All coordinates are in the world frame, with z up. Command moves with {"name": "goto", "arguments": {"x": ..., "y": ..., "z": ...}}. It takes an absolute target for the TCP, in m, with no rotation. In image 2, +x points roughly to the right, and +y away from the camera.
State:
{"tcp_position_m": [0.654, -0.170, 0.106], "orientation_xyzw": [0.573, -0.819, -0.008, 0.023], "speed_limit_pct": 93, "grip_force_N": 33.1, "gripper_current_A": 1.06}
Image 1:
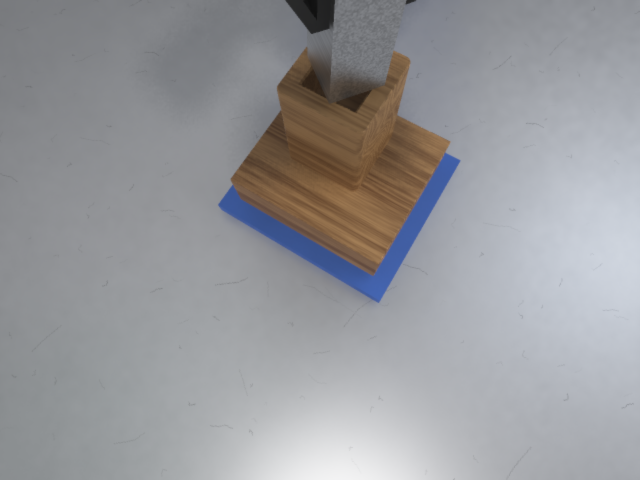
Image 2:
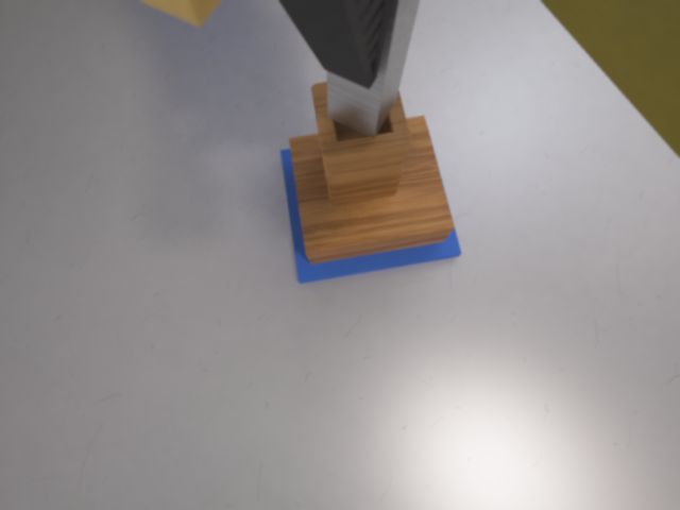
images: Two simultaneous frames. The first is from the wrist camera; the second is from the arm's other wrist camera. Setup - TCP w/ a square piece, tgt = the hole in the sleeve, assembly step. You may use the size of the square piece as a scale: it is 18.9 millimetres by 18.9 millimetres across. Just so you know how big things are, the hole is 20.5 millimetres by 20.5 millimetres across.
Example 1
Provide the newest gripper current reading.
1.06 A
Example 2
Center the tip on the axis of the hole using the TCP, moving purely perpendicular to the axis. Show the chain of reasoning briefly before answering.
Now at [0.654, -0.170, 0.106]
Move by [-0.001, 0.000, 0.000]
x: 0.654 - 0.001 = 0.653
y: -0.170 + 0.000 = -0.170
z: 0.106 + 0.000 = 0.106
Answer: {"name": "goto", "arguments": {"x": 0.653, "y": -0.170, "z": 0.106}}
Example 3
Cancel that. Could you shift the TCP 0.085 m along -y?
{"name": "goto", "arguments": {"x": 0.654, "y": -0.255, "z": 0.106}}
